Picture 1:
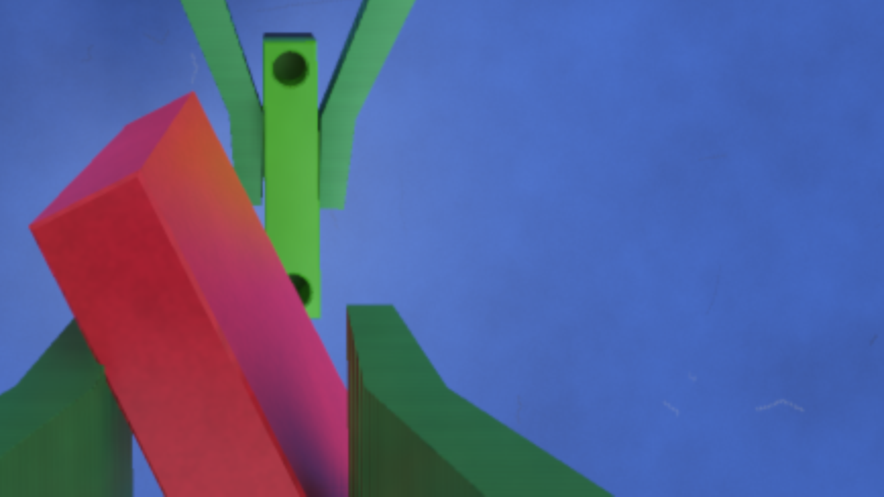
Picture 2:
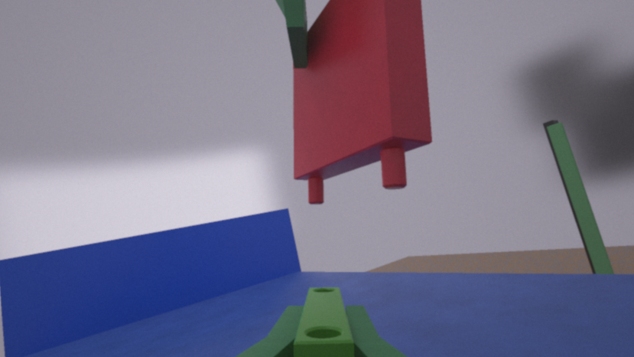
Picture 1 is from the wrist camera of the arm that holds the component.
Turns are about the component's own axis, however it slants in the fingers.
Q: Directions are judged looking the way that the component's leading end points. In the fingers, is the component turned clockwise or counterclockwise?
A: Counterclockwise
